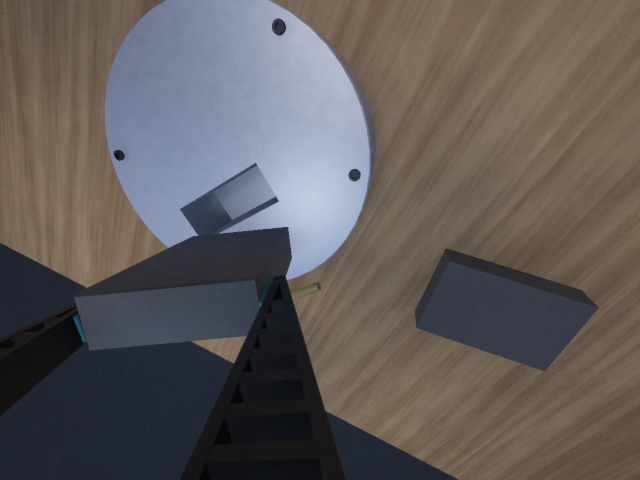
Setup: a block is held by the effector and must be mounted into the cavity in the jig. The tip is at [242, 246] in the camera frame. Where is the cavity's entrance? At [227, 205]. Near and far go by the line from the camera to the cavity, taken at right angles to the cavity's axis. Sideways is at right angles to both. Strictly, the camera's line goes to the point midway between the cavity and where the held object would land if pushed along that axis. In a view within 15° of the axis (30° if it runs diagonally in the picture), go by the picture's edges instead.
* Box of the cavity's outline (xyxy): [179, 162, 279, 241]
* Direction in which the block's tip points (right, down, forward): [0.00, -0.21, 0.98]
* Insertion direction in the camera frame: [0.22, -0.41, 0.88]
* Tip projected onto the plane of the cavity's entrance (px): [249, 241]
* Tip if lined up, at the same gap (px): [219, 210]
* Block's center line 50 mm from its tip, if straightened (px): [189, 298]
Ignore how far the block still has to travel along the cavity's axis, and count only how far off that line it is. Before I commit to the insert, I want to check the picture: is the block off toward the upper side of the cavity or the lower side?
It's off toward the lower side in the picture.
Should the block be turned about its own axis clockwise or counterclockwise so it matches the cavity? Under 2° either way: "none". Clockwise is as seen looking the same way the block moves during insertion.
Counterclockwise
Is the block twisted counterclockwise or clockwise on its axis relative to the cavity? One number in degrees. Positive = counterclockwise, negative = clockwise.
-23
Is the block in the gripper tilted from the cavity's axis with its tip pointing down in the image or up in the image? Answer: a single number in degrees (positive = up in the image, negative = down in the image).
-2
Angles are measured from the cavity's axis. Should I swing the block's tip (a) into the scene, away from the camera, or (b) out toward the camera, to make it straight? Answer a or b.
b
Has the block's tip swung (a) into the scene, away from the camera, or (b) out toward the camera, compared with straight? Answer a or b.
a
